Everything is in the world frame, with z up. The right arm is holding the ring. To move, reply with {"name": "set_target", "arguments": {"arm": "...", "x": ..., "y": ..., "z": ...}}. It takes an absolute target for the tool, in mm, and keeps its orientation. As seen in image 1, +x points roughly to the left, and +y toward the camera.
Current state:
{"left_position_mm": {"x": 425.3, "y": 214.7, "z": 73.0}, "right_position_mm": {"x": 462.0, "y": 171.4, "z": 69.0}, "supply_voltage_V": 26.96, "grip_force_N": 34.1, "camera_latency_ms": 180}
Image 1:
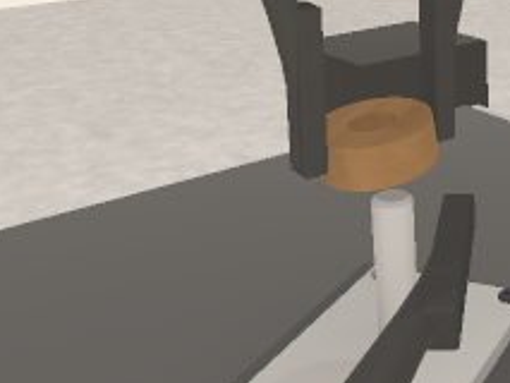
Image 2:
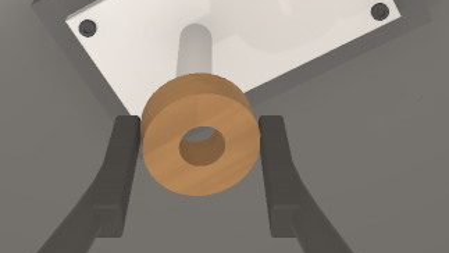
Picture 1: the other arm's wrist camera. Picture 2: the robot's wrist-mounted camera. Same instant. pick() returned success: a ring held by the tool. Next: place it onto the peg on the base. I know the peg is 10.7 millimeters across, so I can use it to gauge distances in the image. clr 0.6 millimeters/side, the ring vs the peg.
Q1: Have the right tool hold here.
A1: {"name": "set_target", "arguments": {"arm": "right", "x": 462.0, "y": 171.4, "z": 69.0}}
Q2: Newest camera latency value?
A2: 180 ms
